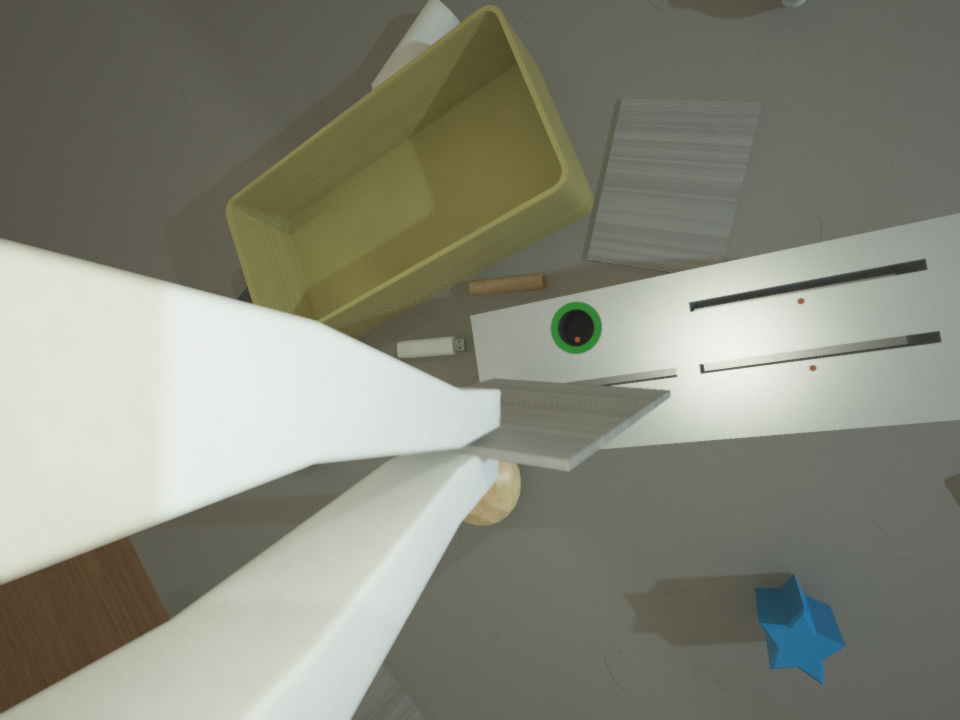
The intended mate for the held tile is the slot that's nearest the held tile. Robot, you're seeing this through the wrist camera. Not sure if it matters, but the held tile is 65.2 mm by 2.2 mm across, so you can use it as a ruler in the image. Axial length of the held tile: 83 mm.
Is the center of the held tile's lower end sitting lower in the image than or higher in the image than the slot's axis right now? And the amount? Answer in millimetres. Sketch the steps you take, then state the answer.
Leading end at (574, 386), slot at (584, 384)
Gap along the axis ≈ 16.1 mm
Pushed straight in, it lands at (585, 384)
Its miss has a component of 0.4 px toward the top of the picture
Scale that way ≈ 2.64 px/mm
Offset = 0.4 / 2.64 = 0.2 mm
Answer: Higher, 0.2 mm
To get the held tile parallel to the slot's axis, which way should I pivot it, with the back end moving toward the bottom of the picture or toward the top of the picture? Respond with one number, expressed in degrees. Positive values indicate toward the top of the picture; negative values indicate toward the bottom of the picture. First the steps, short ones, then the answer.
Leading end at (574, 386)
50 mm back along its center line: (503, 414)
If it were straight, that would be at (524, 397)
The difference has a component of 18.3 px toward the bottom of the picture
At about 3.72 px/mm, that's 18.3 / 3.72 = 4.9 mm
Its back end leans asin(4.9 / 50) = 6° that way, so its leading end points toward the top of the picture
Answer: 6
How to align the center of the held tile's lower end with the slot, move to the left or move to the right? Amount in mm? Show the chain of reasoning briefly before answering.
Leading end at (574, 386), slot at (584, 384)
Gap along the axis ≈ 16.1 mm
Pushed straight in, it lands at (585, 384)
Its miss has a component of 1.1 px to the right
Scale that way ≈ 2.61 px/mm
Offset = 1.1 / 2.61 = 0.4 mm
Answer: Left, 0.4 mm
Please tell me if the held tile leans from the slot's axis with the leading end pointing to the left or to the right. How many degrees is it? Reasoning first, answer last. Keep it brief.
Leading end at (574, 386)
50 mm back along its center line: (503, 414)
If it were straight, that would be at (524, 397)
The difference has a component of 21.5 px to the left
At about 3.47 px/mm, that's 21.5 / 3.47 = 6.2 mm
Its back end leans asin(6.2 / 50) = 7° that way, so its leading end points to the right
Answer: Right, 7°
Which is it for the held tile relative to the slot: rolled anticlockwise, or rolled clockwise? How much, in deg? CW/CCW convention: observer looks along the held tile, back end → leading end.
Clockwise, 11°
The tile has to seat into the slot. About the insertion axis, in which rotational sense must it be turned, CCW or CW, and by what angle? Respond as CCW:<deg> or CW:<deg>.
CCW:11
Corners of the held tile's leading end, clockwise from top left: (495, 378), (668, 389), (668, 396), (495, 384)
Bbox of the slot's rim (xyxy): [503, 367, 677, 399]
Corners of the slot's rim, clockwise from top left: (503, 391), (675, 367), (677, 377), (505, 399)
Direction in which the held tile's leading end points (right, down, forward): [0.53, -0.11, 0.84]
